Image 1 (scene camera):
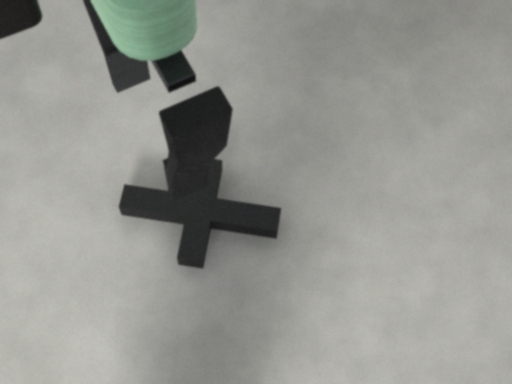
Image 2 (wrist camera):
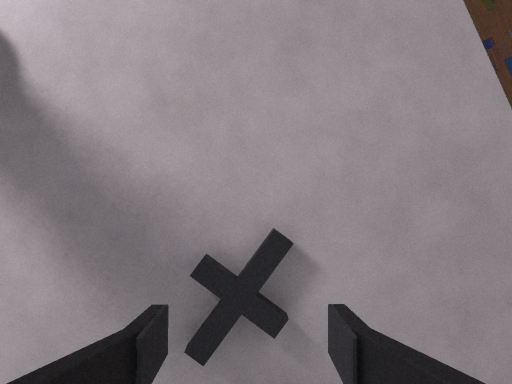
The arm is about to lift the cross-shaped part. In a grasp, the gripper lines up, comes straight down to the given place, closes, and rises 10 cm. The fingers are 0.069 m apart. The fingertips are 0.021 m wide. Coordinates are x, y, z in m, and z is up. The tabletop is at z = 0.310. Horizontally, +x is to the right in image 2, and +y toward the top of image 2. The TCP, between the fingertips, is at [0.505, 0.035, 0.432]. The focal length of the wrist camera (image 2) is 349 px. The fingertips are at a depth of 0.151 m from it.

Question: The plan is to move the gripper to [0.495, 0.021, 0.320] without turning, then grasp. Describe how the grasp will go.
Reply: It's held firmly, and lifts cleanly.

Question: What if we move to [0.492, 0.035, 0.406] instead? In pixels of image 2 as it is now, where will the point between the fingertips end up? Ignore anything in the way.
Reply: [223, 309]

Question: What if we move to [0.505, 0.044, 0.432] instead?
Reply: [248, 308]
